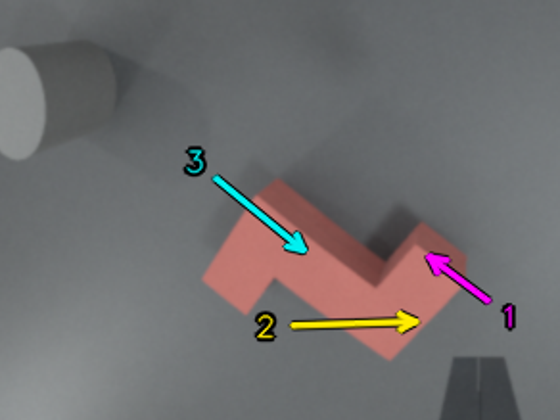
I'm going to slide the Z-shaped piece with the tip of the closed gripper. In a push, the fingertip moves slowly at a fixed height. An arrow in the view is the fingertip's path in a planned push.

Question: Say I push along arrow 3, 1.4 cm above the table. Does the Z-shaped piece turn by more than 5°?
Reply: No
